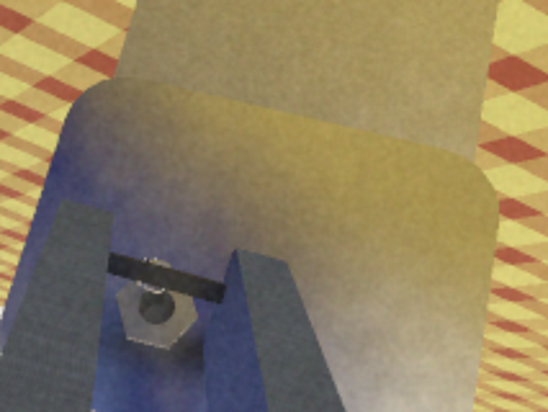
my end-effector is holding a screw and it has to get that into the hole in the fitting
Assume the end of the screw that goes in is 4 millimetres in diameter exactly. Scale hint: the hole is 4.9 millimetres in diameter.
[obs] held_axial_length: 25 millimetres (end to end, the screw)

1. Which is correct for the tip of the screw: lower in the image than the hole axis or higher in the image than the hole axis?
higher
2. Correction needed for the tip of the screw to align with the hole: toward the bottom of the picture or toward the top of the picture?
down
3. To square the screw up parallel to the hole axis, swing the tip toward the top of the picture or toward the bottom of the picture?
down
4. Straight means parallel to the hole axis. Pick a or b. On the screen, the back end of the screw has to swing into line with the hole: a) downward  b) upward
b
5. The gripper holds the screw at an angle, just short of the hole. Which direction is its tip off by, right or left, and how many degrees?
Left, 7.5 degrees
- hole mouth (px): [156, 305]
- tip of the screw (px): [146, 273]
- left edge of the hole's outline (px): [138, 306]
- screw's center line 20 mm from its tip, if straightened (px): [140, 230]
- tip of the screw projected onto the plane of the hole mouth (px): [147, 277]
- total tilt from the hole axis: 17.3°
